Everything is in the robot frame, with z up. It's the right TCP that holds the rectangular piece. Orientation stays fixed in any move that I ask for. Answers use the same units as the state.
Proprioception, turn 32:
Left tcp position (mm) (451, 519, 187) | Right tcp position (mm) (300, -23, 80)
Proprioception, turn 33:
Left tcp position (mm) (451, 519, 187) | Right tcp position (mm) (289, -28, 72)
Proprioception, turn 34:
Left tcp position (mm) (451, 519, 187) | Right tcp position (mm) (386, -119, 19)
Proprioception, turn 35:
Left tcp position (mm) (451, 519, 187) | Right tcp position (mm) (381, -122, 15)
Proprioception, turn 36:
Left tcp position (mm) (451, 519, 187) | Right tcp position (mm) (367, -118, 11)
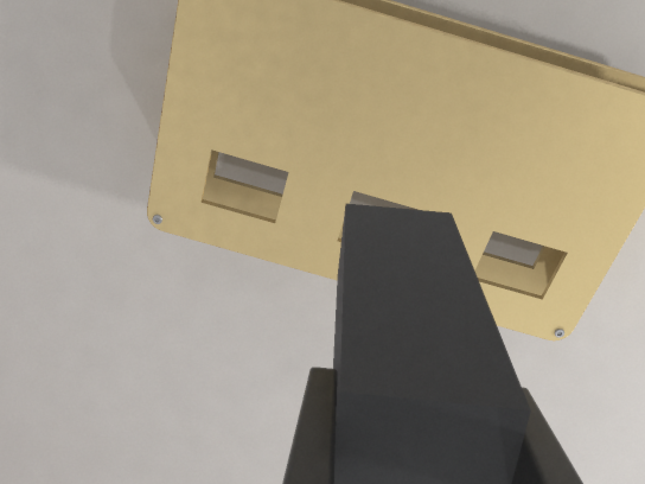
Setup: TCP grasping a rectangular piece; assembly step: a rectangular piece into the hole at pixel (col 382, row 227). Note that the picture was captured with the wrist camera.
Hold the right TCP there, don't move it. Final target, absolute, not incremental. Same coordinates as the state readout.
(367, -118, 11)
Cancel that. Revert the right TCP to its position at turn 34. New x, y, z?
(386, -119, 19)
